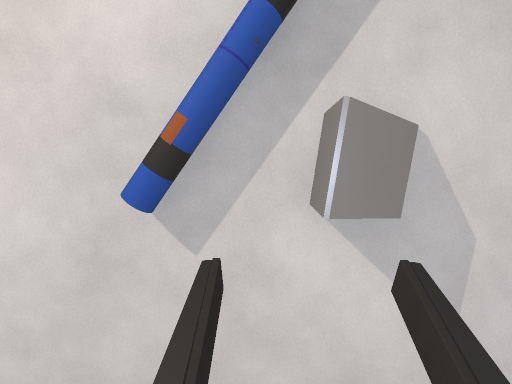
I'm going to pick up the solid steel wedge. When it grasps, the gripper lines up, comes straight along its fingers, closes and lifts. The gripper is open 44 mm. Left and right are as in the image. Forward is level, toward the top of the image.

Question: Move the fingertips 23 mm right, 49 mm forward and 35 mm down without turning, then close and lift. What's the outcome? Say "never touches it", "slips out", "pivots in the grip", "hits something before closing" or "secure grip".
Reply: pivots in the grip
